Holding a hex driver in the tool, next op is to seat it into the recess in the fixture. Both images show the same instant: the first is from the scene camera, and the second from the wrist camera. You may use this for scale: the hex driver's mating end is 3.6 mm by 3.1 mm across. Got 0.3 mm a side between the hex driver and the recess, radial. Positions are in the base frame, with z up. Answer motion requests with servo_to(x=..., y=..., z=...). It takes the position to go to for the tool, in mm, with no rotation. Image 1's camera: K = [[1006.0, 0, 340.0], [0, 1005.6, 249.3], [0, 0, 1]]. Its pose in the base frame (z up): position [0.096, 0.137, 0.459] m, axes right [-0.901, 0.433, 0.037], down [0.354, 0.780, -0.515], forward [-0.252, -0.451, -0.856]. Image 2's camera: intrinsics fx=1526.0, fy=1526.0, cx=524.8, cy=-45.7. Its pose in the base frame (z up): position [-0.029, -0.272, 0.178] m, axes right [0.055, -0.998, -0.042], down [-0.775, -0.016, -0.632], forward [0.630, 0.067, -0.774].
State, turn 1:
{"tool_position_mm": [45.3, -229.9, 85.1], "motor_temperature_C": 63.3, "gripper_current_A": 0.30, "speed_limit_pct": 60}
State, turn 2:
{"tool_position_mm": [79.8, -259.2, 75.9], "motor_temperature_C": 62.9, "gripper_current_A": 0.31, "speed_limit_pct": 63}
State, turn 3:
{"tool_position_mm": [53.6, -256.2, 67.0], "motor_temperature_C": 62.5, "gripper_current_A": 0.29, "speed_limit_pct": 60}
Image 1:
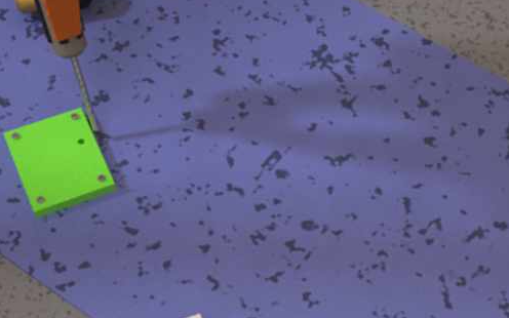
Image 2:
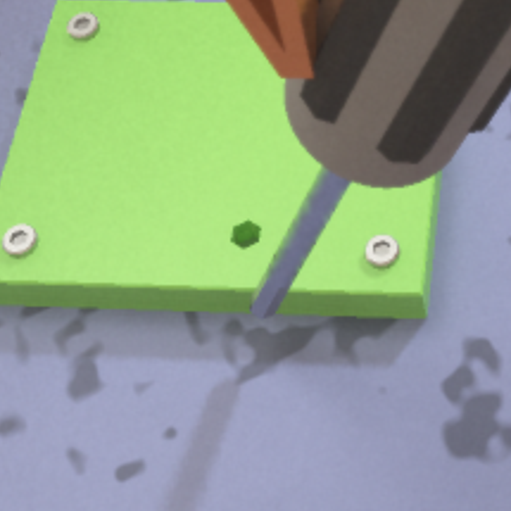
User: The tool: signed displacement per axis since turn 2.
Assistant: [-26.2, 3.0, -8.9]
